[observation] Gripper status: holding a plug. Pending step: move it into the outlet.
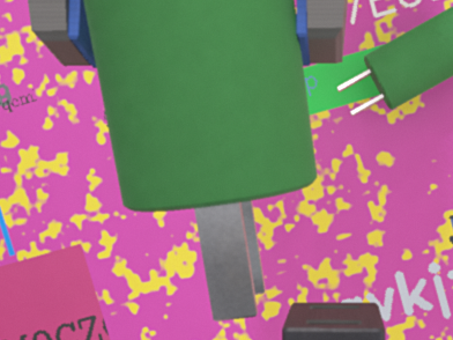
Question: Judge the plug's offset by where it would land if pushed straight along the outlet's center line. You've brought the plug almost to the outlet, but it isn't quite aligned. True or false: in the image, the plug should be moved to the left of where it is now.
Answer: False
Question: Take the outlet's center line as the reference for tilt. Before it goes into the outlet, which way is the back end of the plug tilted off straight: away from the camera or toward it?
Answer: The back end is tilted 6° toward the camera.
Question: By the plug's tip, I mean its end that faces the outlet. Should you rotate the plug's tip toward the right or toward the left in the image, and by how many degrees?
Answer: Toward the left, 8°
